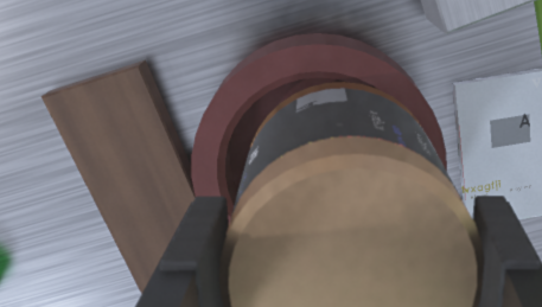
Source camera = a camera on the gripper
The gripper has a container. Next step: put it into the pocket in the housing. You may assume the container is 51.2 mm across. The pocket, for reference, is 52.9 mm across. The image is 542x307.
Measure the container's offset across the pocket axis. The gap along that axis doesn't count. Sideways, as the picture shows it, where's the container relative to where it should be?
Too far right
